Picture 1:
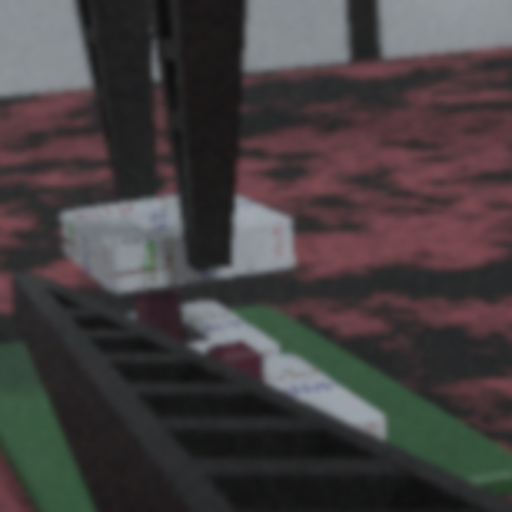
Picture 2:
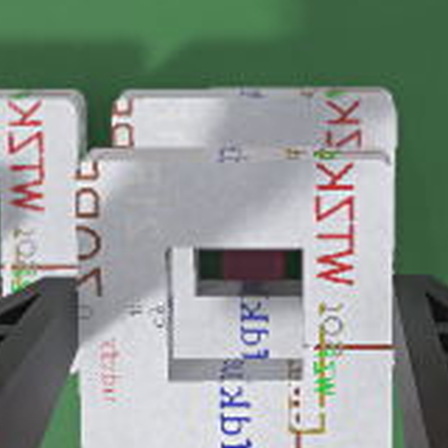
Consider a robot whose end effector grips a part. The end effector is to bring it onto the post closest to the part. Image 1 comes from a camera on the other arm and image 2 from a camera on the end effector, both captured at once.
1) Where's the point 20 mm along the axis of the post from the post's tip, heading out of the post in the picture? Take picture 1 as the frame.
(147, 185)
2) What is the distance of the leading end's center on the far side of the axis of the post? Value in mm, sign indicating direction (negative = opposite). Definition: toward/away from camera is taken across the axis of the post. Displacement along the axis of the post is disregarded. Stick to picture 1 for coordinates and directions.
-0.3
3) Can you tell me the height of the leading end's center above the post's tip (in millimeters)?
5.6
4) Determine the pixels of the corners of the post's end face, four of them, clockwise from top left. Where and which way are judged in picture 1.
(139, 289), (165, 285), (174, 291), (148, 295)
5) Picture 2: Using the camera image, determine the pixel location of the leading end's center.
(238, 295)
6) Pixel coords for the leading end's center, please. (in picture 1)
(173, 260)
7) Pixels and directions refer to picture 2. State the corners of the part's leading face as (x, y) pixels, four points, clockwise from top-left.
(84, 147), (389, 146), (388, 438), (92, 439)
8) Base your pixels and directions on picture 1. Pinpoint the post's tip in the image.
(156, 290)
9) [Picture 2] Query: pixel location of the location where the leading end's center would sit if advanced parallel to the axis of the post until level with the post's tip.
(240, 282)
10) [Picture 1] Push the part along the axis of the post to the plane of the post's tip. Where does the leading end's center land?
(175, 289)
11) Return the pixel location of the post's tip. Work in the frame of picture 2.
(252, 254)
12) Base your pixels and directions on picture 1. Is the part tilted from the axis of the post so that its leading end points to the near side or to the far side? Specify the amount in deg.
0 deg
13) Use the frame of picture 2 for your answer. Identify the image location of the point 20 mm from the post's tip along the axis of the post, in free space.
(244, 300)
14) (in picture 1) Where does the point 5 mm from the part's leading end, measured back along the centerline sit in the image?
(170, 233)
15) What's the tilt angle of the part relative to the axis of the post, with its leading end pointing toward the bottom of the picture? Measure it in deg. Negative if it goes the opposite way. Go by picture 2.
0
